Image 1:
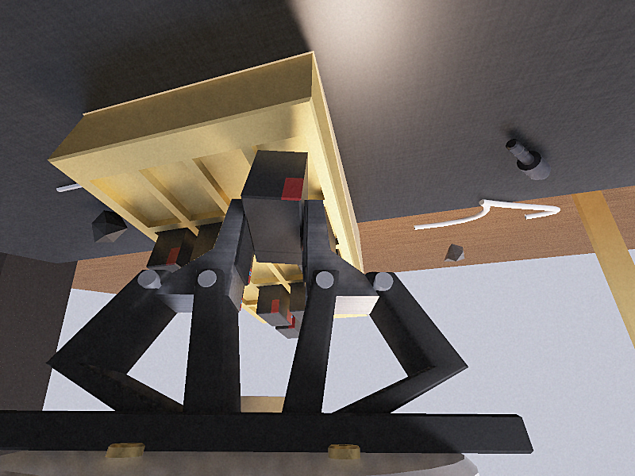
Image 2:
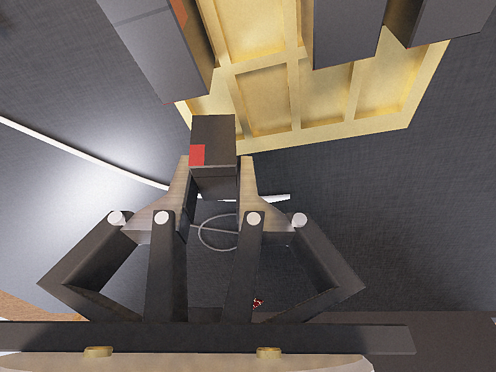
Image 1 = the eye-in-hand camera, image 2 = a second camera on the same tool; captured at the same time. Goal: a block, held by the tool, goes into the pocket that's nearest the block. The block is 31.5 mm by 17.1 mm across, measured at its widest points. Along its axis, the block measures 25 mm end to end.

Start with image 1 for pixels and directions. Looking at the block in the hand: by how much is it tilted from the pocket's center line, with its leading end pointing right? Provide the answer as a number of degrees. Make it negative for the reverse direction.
+4.2
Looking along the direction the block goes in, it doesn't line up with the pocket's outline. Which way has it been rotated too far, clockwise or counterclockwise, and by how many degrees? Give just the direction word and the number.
clockwise 14.4
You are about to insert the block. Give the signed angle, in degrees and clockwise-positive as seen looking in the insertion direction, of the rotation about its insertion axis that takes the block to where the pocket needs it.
-14.4°
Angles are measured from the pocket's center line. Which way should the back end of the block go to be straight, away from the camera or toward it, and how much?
Away from the camera, 7.0 degrees.
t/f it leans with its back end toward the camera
true
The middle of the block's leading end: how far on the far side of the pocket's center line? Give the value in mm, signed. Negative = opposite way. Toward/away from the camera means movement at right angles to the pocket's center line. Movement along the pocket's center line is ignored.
-3.8
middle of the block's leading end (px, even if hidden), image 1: (285, 187)
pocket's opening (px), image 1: (291, 175)
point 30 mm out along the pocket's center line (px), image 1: (287, 234)
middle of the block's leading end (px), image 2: (217, 138)
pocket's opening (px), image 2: (215, 116)
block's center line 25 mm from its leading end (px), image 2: (217, 186)
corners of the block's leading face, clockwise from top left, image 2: (194, 115), (233, 114), (235, 156), (205, 157)
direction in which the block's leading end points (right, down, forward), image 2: [-0.05, -0.89, 0.45]
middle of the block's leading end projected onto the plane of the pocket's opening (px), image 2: (219, 123)
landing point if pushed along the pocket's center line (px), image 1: (287, 168)
